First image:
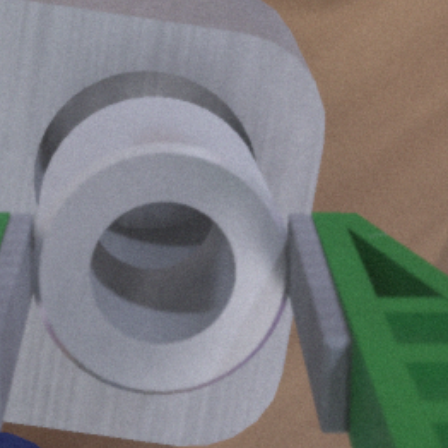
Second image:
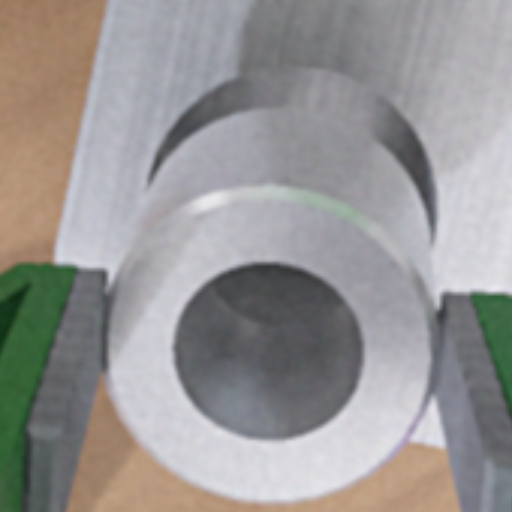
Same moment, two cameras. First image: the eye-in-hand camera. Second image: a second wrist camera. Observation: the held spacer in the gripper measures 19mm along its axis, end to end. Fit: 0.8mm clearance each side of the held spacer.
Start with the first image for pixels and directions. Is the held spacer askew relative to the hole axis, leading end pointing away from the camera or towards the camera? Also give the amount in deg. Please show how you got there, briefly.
If it were straight, the held spacer would be seen about 20° from end-on
It's seen about 18° from end-on
Its tail end leans 20 - 18 = 2° towards the camera, so its leading end points away from the camera
So: away, 2°

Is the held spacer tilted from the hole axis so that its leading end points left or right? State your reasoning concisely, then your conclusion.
Leading end at (152, 207)
10 mm back along its center line: (157, 239)
If it were straight, that would be at (151, 243)
The difference has a component of 5.6 px right
At about 10.35 px/mm, that's 5.6 / 10.35 = 0.5 mm
Its tail end leans asin(0.5 / 10) = 3° that way, so its leading end points left
So: left

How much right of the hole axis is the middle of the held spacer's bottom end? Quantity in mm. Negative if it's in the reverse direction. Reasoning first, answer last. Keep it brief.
Leading end at (152, 207), hole at (145, 180)
Gap along the axis ≈ 9.5 mm
Pushed straight in, it lands at (153, 177)
Its miss has a component of 7.3 px right
Scale that way ≈ 8.95 px/mm
Offset = 7.3 / 8.95 = 0.8 mm
So: 0.8
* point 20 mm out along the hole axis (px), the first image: (143, 248)
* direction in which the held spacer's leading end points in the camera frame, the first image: [-0.06, -0.13, 0.99]
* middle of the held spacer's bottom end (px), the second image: (282, 249)
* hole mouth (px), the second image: (291, 209)
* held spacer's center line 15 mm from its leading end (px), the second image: (271, 327)
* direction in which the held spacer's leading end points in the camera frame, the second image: [0.06, -0.20, 0.98]
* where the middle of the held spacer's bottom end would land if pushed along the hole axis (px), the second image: (281, 212)
